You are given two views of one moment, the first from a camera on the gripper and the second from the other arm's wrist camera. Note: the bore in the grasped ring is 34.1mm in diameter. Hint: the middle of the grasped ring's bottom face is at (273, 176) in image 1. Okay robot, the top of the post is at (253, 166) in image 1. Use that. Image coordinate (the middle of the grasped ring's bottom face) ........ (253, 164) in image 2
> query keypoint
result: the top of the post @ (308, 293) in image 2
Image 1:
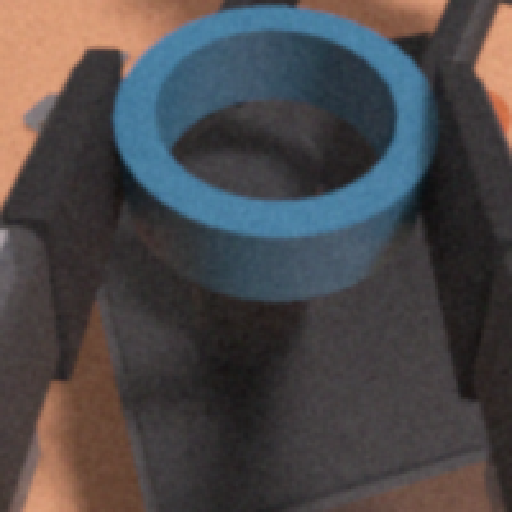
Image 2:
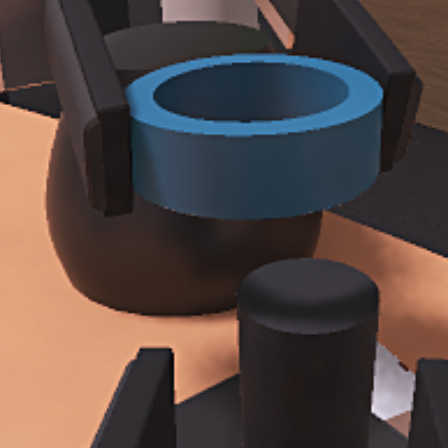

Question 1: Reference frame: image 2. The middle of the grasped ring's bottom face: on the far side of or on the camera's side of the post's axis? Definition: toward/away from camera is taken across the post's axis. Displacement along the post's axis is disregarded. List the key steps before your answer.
Image 2: bottom at (253, 164), post at (308, 293)
Image 1: bottom at (273, 176), post at (253, 166)
Let g be the gap along the axis, d the offset away from image 2's camera, and s the offset to the right in image 2
s ≈ -9.6 mm
In image 2 it looks 23.5 mm out along the axis: 0.85 g + 0.53 d + 0.02 s = 23.5
In image 1 it looks -1.5 mm out along the axis: 0.66 g - 0.69 d + 0.28 s = -1.5
Solving: g = 18.1 mm, d = 15.6 mm
Answer: Far side
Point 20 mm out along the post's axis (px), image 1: (254, 85)
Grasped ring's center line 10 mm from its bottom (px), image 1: (275, 131)
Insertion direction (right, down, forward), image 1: [-0.01, 0.65, 0.76]
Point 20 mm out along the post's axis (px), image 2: (309, 191)
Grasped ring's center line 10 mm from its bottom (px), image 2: (251, 113)
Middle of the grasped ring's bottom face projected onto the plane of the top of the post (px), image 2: (255, 250)
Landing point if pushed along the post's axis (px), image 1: (270, 247)
